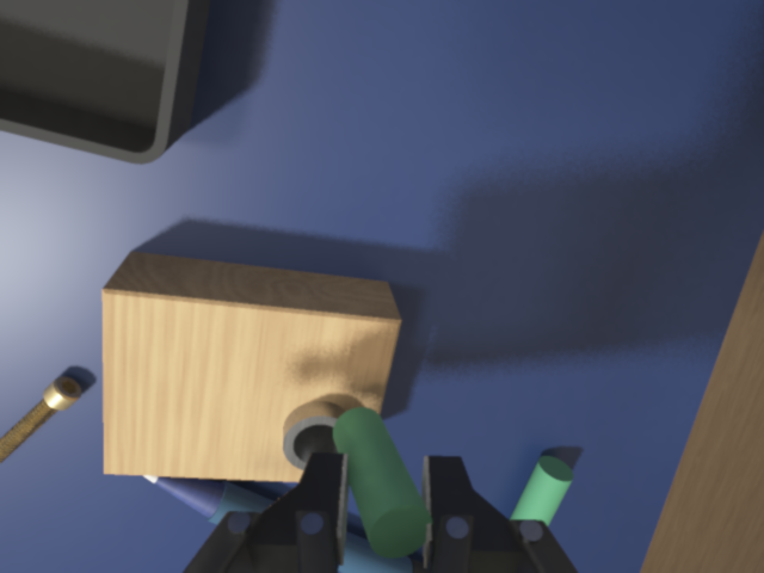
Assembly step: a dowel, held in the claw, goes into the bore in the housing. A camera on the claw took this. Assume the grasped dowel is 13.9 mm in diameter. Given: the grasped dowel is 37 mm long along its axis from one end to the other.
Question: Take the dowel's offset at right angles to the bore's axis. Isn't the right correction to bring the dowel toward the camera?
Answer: No
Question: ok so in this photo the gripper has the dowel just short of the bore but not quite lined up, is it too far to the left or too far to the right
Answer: too far to the right
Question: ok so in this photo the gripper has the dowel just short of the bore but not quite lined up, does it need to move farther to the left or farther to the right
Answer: farther to the left
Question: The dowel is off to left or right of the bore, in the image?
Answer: Right
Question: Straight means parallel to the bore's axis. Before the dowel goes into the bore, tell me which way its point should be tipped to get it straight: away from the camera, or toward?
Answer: Toward
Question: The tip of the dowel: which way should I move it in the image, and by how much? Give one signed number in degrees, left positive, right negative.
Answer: -8.5°
